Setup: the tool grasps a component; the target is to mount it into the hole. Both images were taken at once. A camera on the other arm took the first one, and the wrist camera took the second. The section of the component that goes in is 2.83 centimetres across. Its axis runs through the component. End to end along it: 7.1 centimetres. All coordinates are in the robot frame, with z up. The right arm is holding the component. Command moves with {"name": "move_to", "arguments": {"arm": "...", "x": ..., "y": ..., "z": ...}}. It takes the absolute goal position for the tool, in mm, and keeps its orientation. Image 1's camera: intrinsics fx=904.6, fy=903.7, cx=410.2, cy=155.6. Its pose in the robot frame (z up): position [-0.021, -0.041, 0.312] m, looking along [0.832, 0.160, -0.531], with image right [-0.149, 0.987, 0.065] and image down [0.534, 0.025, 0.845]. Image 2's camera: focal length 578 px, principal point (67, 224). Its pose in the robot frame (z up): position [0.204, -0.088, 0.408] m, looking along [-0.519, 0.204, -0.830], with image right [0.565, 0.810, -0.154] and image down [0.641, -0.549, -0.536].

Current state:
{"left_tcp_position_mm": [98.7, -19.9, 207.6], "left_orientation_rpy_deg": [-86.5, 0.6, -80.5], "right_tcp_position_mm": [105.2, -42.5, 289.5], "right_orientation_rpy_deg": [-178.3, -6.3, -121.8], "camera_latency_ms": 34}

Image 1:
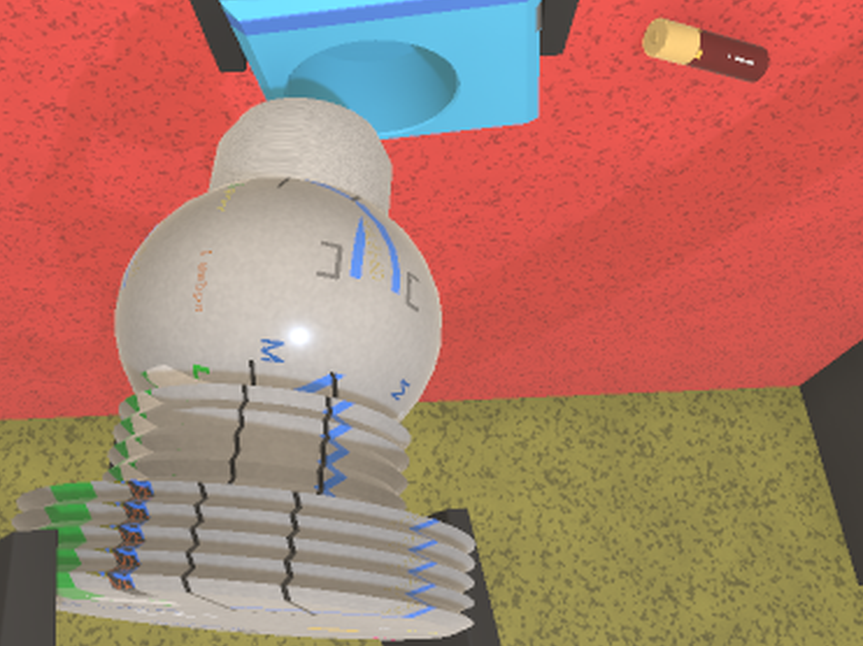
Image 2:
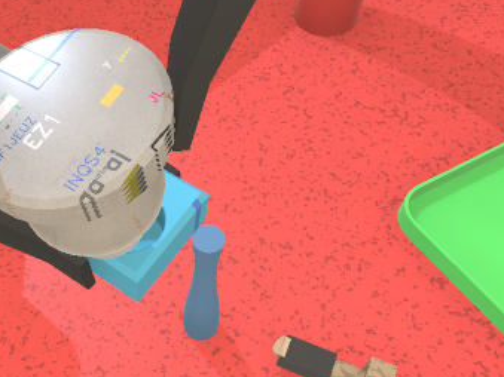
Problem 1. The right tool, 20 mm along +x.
{"name": "move_to", "arguments": {"arm": "right", "x": 125.2, "y": -42.5, "z": 289.5}}
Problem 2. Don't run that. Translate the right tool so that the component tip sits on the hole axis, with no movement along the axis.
{"name": "move_to", "arguments": {"arm": "right", "x": 102.3, "y": -31.9, "z": 289.6}}
